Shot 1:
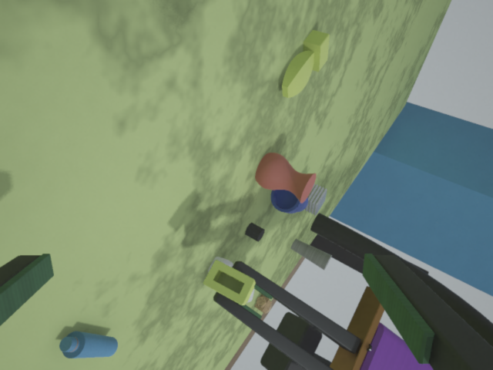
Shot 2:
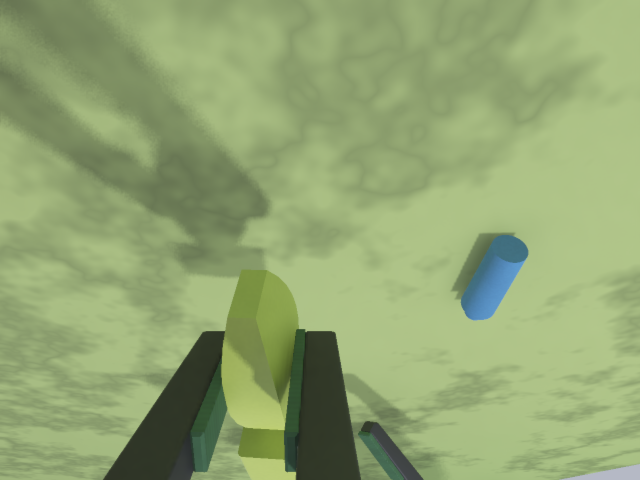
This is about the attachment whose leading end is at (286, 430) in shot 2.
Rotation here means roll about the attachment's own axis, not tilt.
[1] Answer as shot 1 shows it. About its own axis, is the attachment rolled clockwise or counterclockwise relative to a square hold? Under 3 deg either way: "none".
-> Counterclockwise
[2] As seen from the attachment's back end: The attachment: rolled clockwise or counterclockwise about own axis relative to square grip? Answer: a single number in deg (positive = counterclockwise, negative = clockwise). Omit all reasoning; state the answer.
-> -5
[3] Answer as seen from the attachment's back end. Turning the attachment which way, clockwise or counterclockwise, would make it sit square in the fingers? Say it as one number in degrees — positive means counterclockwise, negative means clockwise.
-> +5
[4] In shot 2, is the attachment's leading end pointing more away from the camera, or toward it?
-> Away
